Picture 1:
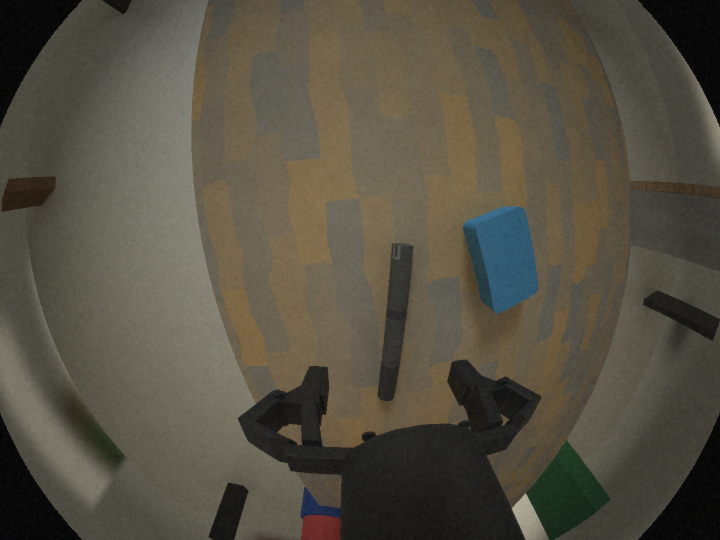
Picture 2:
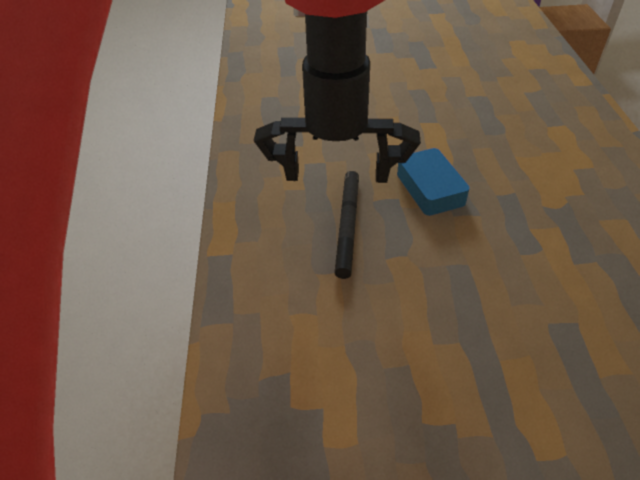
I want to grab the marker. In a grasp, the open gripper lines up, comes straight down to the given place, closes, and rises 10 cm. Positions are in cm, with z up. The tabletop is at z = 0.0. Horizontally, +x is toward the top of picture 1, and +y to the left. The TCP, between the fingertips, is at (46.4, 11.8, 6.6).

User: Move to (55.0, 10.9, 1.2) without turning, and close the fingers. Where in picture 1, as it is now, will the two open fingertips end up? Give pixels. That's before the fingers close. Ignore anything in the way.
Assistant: (343, 220) and (445, 222)

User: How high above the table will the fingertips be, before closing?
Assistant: 1.2 cm

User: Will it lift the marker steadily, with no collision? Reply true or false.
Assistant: false

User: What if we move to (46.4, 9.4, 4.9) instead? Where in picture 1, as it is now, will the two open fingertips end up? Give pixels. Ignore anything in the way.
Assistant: (368, 361) and (472, 353)

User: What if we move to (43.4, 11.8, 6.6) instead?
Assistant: (331, 411) and (440, 405)

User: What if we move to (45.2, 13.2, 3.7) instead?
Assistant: (312, 365) and (414, 363)

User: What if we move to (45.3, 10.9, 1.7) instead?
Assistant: (346, 349) and (436, 345)

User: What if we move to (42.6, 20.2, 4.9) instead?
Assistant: (229, 392) and (319, 402)

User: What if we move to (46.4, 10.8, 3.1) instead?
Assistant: (346, 346) and (445, 342)

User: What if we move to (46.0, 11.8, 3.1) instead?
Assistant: (332, 352) and (432, 349)
